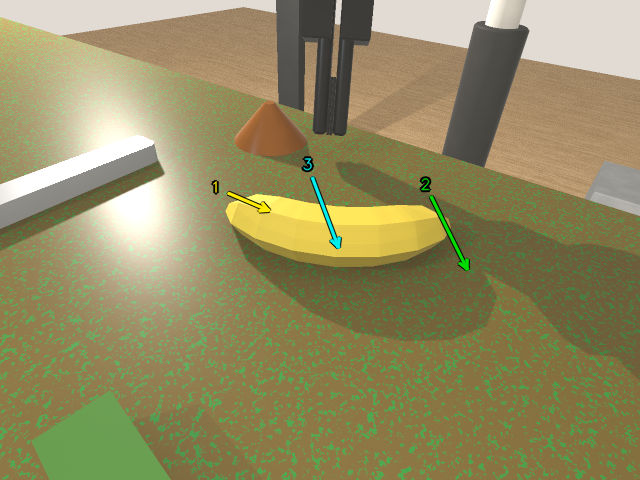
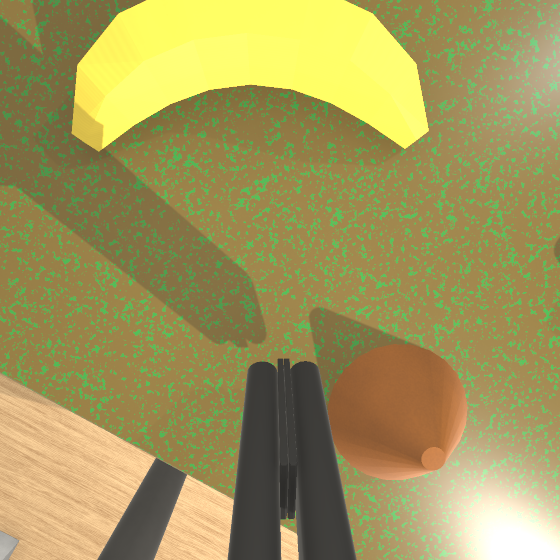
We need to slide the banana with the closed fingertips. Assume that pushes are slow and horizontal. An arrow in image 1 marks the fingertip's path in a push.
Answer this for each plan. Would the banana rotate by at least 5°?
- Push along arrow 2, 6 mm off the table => Yes.
